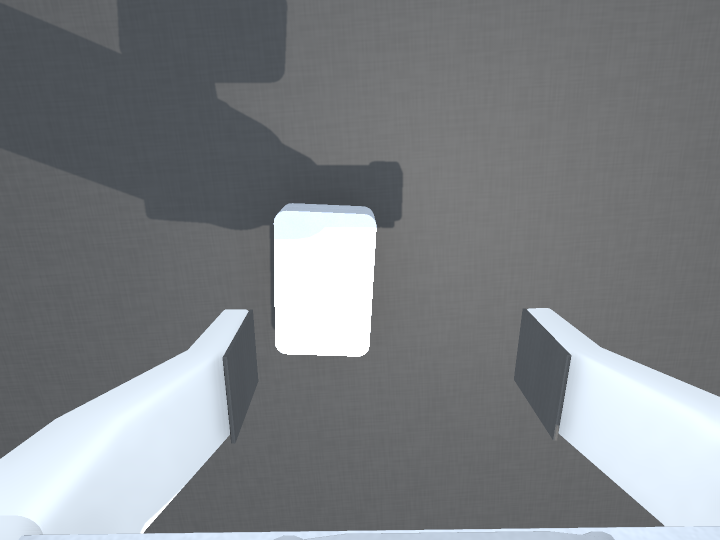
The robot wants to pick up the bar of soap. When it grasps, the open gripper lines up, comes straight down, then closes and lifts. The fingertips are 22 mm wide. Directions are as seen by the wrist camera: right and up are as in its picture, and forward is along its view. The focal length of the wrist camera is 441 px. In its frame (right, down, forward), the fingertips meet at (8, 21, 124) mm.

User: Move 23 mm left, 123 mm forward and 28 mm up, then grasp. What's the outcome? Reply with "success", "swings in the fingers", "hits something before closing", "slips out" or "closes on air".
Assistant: success

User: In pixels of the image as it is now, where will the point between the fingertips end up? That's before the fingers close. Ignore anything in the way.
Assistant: (332, 258)

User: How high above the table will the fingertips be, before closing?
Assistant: 14 mm

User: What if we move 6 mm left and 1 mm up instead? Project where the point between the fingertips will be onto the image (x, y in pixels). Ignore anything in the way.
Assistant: (367, 343)

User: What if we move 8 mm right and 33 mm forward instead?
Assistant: (405, 329)
